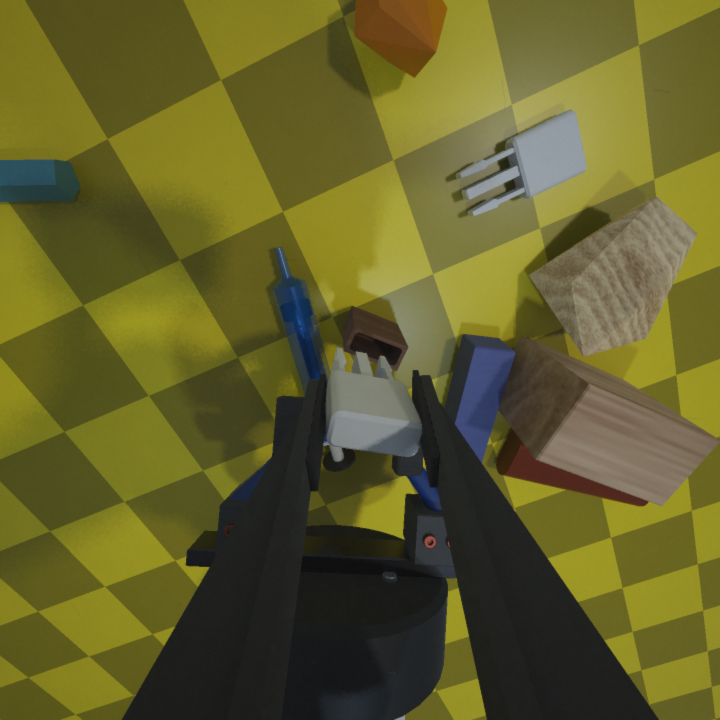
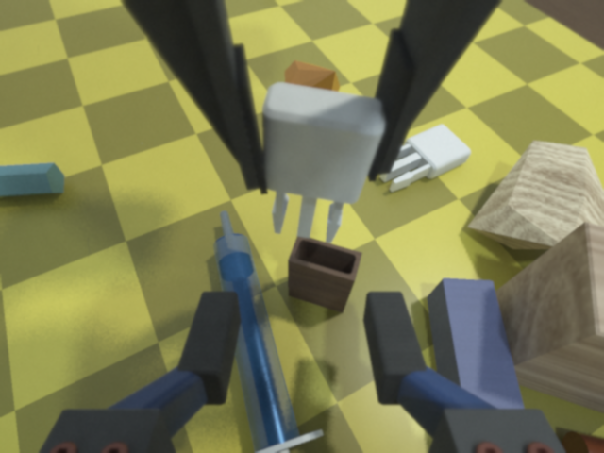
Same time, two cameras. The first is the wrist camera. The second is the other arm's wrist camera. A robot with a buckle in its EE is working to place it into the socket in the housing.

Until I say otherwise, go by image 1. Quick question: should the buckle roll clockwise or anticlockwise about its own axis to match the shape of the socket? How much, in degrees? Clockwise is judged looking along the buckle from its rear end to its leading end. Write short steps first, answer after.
Across its leading end, its midline runs from x=334, y=356 to x=382, y=365
Matched to the socket, that would run from x=335, y=353 to x=381, y=368
So it's rolled about 9° anticlockwise
Final answer: Clockwise, 9°
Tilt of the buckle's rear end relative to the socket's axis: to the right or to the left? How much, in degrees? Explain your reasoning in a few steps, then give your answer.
Leading end at x=358, y=361
30 mm back along its center line: x=369, y=406
If it were straight, that would be at x=363, y=404
The difference has a component of 5.4 px to the right
At about 3.81 px/mm, that's 5.4 / 3.81 = 1.4 mm
Its rear end leans asin(1.4 / 30) = 3° that way, so its leading end points to the left
Final answer: Right, 3°
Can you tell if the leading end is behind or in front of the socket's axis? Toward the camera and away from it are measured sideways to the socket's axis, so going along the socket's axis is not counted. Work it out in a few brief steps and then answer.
Image 1: leading end at x=358, y=361, socket at x=375, y=349
Image 2: leading end at x=304, y=227, socket at x=325, y=256
Let g be the gap along the axis, d the offset away from image 1's camera, and s the offset to the right in image 1
s ≈ -6.7 mm
In image 1 it looks 2.5 mm out along the axis: 0.36 g + 0.93 d + 0.06 s = 2.5
In image 2 it looks 7.0 mm out along the axis: 0.46 g - 0.8 d + 0.38 s = 7.0
Solving: g = 15.6 mm, d = -2.9 mm
Final answer: In front
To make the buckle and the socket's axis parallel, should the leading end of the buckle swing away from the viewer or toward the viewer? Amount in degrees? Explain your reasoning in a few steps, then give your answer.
If it were straight, the buckle would be seen about 22° from end-on
It's seen about 24° from end-on
Its rear end leans 24 - 22 = 2° away from the viewer, so its leading end points toward the viewer
Final answer: Away, 2°
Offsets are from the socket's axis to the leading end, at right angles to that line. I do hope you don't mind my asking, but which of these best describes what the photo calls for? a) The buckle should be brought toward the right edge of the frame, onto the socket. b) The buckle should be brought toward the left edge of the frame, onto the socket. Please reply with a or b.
a
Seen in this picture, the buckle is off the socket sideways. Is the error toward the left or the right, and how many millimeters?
Toward the left, 6.7 mm
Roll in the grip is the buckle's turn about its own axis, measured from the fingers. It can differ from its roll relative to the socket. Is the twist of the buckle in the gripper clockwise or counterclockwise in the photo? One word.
clockwise
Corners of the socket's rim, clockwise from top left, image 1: x=356, y=331, x=403, y=349, x=394, y=366, x=348, y=349
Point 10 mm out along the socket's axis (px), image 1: x=378, y=359
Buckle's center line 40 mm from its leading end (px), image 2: x=322, y=121
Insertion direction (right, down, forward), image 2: [-0.03, 0.53, 0.85]
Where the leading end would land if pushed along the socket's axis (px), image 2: x=303, y=253
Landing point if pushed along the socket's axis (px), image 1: x=357, y=345
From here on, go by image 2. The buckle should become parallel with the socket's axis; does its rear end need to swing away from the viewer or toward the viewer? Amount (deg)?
0°
